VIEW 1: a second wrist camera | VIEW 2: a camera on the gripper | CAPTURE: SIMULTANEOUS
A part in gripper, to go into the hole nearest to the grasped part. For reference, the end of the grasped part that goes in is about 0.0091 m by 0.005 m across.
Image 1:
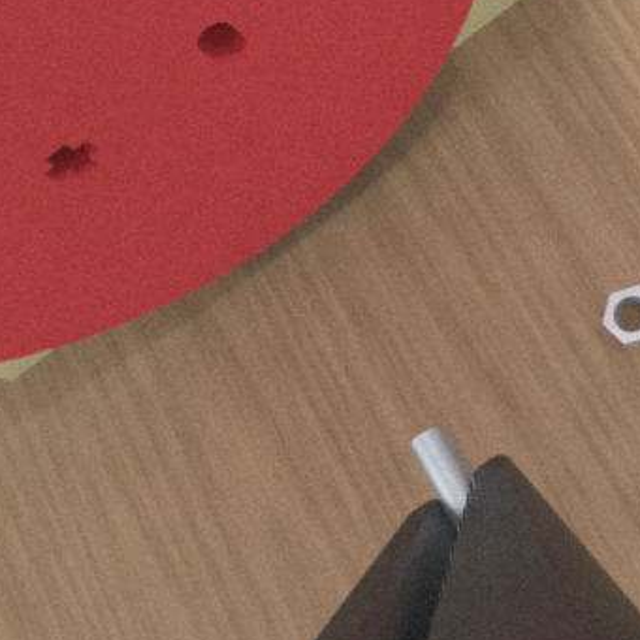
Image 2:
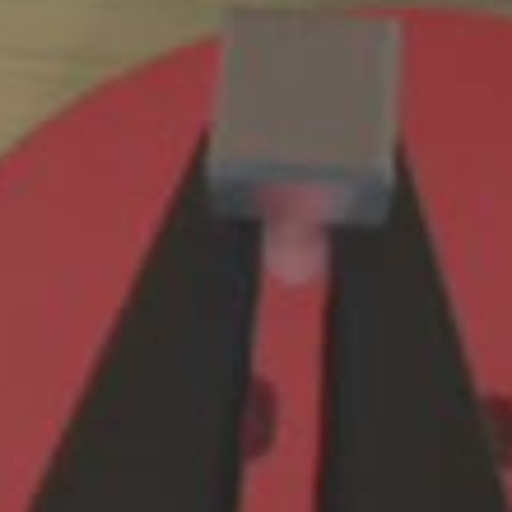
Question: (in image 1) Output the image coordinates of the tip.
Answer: (430, 438)

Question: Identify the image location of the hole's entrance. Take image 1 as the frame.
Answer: (223, 44)

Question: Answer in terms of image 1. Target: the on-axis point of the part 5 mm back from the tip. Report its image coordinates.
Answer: (448, 469)

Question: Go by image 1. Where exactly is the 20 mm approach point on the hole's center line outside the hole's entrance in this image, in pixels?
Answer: (281, 142)

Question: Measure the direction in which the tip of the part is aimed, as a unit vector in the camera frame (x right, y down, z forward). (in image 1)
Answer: [-0.49, -0.80, 0.34]

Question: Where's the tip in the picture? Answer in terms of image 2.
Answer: (295, 233)

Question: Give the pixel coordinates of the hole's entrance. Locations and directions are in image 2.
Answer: (251, 417)

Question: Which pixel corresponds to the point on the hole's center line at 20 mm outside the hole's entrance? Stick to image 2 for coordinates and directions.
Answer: (250, 383)

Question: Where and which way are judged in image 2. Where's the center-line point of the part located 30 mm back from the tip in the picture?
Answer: (304, 120)

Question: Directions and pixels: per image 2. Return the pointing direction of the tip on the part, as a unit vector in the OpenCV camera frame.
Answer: [-0.08, 0.41, 0.91]

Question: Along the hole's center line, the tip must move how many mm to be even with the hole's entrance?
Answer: 68.7 mm

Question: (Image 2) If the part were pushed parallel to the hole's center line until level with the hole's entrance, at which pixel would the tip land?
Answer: (284, 388)

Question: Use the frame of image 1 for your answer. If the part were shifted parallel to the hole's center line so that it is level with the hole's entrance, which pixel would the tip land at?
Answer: (216, 69)

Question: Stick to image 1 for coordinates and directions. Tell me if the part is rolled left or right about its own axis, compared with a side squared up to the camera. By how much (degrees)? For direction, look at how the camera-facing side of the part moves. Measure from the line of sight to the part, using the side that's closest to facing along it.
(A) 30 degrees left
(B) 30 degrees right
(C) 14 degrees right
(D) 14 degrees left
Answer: D

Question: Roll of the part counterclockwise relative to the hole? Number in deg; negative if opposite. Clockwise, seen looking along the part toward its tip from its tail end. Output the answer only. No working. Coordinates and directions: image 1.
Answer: 0

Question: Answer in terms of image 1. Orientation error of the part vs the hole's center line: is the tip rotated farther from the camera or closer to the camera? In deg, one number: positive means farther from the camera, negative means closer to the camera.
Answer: 0

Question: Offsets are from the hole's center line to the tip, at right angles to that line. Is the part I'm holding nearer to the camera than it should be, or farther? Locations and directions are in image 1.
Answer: It's farther than it should be.

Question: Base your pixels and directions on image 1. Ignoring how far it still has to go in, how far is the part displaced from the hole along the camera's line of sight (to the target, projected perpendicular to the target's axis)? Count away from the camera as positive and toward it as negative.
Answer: +4.4 mm

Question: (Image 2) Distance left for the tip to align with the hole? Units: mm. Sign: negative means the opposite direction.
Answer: 3.9

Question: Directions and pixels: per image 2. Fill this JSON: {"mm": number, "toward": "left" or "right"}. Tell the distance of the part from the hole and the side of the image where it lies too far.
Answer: {"mm": 3.9, "toward": "right"}
